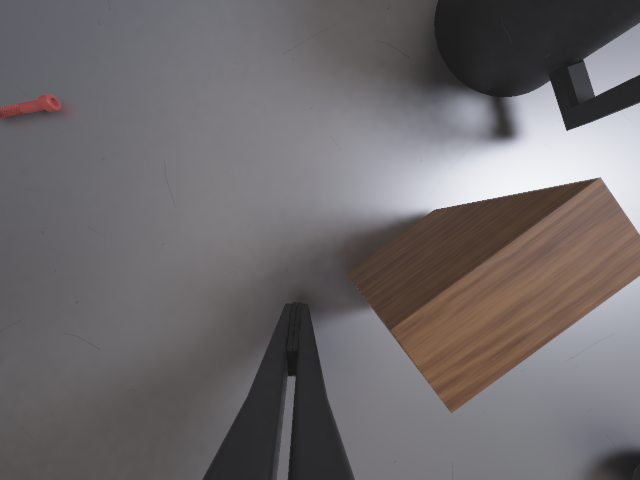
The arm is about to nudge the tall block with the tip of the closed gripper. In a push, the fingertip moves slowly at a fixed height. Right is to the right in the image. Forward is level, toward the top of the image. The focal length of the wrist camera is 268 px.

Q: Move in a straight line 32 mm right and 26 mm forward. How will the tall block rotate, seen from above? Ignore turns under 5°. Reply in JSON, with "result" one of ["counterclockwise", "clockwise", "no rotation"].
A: {"result": "clockwise"}

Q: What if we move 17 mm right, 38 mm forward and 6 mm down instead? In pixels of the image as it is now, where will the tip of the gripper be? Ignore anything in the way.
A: (329, 238)
